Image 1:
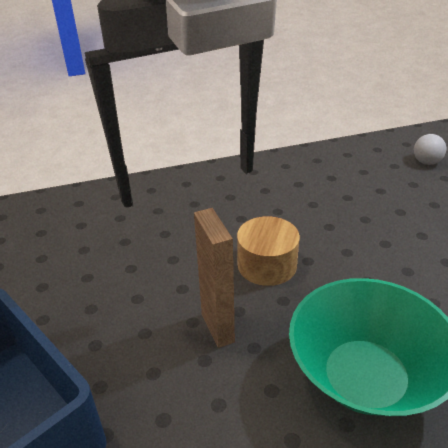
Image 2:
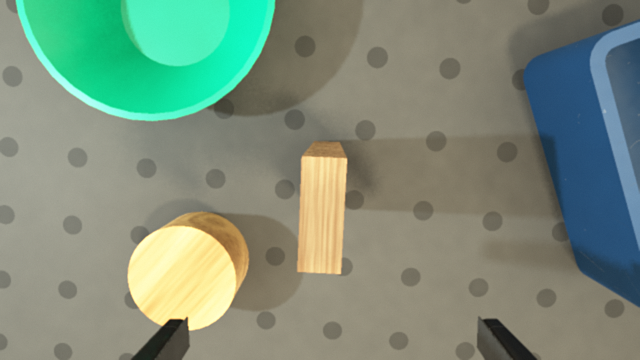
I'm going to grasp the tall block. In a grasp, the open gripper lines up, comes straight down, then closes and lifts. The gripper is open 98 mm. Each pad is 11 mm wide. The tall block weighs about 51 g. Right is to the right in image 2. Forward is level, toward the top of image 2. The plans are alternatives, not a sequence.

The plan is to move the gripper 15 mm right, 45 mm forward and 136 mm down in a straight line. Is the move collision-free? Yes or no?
No

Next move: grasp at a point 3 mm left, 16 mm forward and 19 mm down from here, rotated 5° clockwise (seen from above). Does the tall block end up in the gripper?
Yes.

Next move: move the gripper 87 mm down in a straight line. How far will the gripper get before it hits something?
All the way

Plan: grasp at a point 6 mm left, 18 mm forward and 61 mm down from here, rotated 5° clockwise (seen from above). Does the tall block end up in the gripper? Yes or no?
Yes

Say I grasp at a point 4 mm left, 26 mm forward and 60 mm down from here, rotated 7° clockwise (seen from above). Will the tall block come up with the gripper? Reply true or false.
true

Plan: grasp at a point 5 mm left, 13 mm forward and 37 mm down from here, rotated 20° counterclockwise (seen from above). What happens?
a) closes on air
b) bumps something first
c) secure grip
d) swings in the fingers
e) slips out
e

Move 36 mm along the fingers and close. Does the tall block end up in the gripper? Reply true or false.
false

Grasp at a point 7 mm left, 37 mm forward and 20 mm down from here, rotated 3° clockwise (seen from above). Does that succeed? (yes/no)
yes

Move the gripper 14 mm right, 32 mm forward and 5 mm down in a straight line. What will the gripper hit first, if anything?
Nothing

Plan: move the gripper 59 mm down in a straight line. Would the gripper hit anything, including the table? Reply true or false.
false

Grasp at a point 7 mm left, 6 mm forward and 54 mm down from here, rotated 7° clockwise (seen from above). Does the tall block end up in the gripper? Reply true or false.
false

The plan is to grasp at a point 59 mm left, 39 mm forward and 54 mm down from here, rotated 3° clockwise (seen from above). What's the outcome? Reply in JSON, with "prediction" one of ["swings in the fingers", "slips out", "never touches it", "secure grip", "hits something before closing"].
{"prediction": "hits something before closing"}

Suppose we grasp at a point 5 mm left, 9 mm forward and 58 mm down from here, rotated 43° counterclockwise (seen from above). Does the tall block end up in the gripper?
No.
